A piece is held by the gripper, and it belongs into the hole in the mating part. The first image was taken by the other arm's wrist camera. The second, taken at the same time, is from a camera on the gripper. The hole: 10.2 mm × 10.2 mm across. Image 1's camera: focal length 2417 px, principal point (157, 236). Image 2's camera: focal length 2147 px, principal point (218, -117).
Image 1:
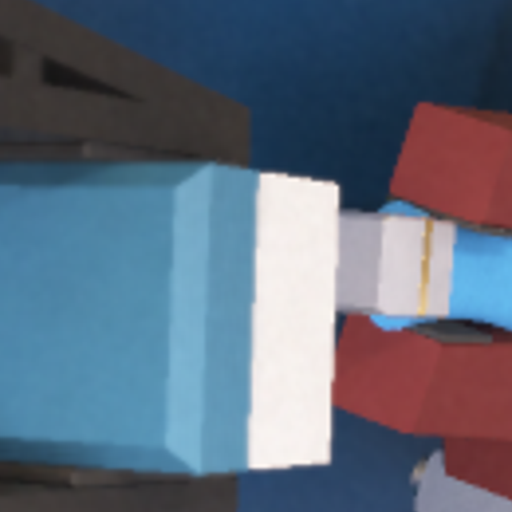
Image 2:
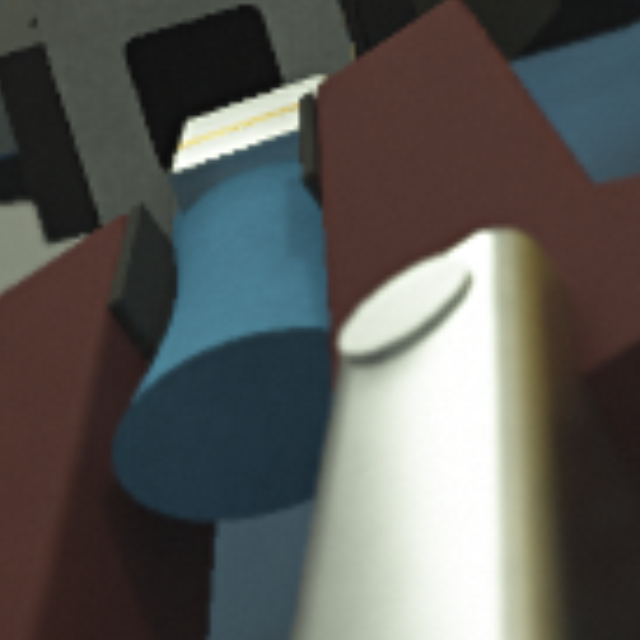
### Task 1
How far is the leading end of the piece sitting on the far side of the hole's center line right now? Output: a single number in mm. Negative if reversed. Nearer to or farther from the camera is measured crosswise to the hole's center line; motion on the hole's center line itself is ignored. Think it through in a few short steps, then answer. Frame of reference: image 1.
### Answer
Image 1: leading end at (340, 261), hole at (209, 318)
Image 2: leading end at (279, 163), hole at (210, 89)
Let g be the gap along the axis, d the offset away from image 1's camera, and s the offset downward in image 1
s ≈ -5.4 mm
In image 1 it looks 11.3 mm out along the axis: 0.44 g - 0.9 d - 0.03 s = 11.3
In image 2 it looks 3.6 mm out along the axis: 0.23 g + 0.85 d + 0.48 s = 3.6
Solving: g = 25.9 mm, d = 0.3 mm
Final answer: 0.3
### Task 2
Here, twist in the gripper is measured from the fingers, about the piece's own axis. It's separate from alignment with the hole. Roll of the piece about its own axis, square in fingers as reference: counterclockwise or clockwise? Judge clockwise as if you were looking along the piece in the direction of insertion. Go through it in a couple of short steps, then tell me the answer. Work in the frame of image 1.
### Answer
Across its leading end, its midline runs from (337, 304) to (344, 217)
Square in the fingers, that would run from (327, 302) to (353, 219)
So it's rolled about 14° clockwise
Final answer: clockwise
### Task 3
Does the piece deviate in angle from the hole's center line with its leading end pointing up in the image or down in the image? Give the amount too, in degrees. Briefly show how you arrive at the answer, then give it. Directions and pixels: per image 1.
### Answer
Leading end at (340, 261)
30 mm back along its center line: (469, 272)
If it were straight, that would be at (458, 272)
The difference has a component of 1.1 px up in the image
At about 10.17 px/mm, that's 1.1 / 10.17 = 0.1 mm
Its tail end leans asin(0.1 / 30) = 0° that way
Final answer: 0°
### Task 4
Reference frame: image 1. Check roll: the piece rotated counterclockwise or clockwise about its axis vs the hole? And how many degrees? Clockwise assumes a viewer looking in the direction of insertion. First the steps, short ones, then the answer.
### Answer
Across its leading end, its midline runs from (337, 304) to (344, 217)
Matched to the hole, that would run from (339, 304) to (342, 217)
So it's rolled about 3° counterclockwise
Final answer: 3° counterclockwise
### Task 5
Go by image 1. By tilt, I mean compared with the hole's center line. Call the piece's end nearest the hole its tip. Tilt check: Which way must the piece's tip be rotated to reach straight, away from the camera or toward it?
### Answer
The tip must be rotated 2° toward the camera.
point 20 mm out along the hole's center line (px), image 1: (311, 322)
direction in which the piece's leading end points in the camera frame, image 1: [-0.49, -0.04, -0.87]
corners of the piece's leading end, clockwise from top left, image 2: (197, 124), (318, 82), (362, 202), (241, 243)
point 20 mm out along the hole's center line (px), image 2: (197, 160)
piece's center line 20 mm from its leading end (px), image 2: (272, 251)
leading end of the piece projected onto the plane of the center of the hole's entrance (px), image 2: (283, 69)
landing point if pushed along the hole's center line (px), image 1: (210, 248)
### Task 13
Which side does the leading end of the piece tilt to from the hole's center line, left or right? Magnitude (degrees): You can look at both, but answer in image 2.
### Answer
1° right
